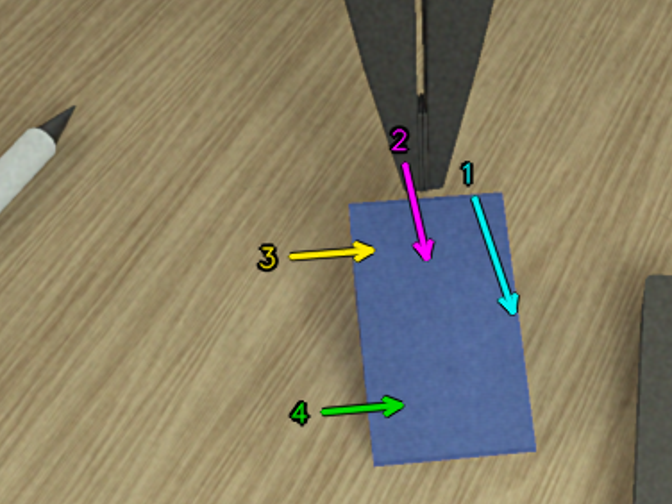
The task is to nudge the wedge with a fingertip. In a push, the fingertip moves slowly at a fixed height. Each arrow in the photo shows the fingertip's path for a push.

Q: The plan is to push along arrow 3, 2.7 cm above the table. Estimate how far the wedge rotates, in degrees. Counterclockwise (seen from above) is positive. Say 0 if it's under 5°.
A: -14
